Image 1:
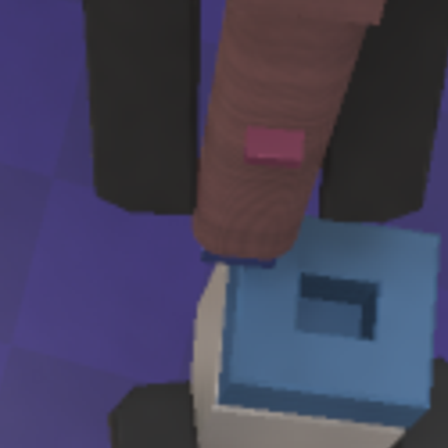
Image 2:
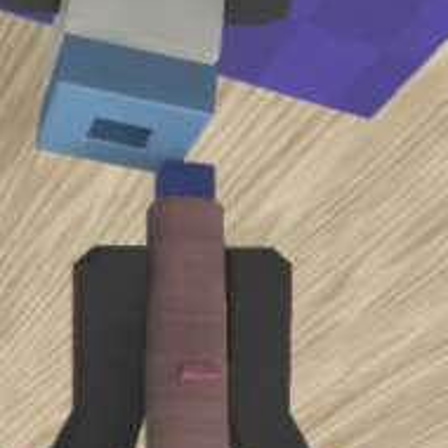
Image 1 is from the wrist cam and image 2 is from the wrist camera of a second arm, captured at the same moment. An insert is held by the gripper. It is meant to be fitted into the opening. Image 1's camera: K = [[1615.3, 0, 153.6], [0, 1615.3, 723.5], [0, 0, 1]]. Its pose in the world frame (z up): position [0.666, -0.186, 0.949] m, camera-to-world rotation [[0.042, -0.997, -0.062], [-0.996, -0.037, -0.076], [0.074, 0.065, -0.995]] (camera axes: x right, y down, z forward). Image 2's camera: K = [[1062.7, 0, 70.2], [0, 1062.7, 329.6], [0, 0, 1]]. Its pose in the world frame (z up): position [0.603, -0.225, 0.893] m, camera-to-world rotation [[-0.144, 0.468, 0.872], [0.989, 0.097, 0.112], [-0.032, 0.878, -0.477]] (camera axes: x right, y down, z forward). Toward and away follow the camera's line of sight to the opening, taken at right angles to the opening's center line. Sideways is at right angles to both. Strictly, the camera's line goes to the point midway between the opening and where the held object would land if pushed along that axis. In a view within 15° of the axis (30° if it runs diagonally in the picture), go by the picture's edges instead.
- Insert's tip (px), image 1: [239, 241]
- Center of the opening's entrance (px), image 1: [338, 305]
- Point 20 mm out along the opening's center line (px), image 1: [413, 196]
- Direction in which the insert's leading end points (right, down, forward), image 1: [-0.05, 0.12, 0.99]
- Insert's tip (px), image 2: [184, 169]
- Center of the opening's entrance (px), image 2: [119, 134]
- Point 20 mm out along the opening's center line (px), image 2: [98, 308]
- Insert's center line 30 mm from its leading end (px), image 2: [186, 432]
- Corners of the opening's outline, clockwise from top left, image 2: [95, 118], [154, 130], [142, 150], [86, 139]
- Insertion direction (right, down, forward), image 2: [0.12, -0.94, 0.32]
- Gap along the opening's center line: 0 mm
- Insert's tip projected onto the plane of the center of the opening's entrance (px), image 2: [184, 166]
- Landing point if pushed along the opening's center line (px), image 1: [238, 243]
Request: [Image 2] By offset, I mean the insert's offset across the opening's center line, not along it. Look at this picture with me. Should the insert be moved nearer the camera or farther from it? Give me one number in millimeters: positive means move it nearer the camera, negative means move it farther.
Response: +6 mm
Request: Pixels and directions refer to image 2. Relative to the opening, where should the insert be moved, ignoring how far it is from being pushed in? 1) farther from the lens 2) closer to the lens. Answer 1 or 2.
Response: 2
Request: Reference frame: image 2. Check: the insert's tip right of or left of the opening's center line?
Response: Right
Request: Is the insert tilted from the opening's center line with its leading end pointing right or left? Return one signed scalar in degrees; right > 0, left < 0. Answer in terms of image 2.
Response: -5
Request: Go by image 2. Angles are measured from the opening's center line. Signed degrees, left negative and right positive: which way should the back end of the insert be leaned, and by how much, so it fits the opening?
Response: -5°
